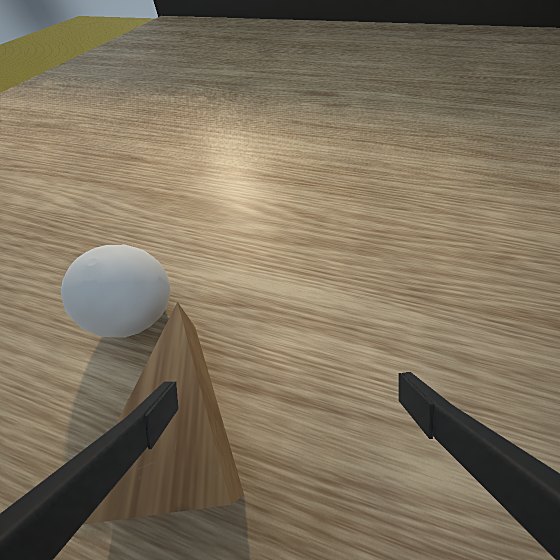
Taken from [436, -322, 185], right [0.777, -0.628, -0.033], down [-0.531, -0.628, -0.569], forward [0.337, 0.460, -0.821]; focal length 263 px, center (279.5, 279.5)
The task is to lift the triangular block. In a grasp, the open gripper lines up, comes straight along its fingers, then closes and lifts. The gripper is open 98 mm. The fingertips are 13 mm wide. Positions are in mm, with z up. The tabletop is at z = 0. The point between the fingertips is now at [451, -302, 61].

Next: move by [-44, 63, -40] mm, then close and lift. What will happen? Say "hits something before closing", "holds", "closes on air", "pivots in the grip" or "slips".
holds
